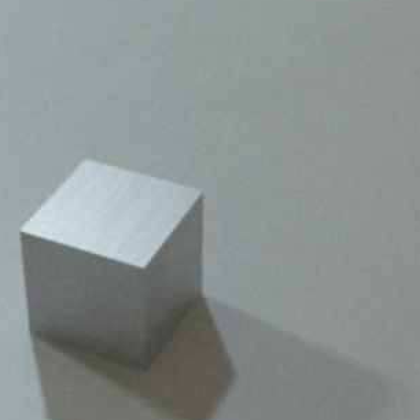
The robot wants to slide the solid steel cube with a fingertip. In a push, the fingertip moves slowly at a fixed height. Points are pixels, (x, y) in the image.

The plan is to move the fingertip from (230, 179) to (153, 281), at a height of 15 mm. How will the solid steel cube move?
It slides, and turns clockwise by about 60° (seen from above).
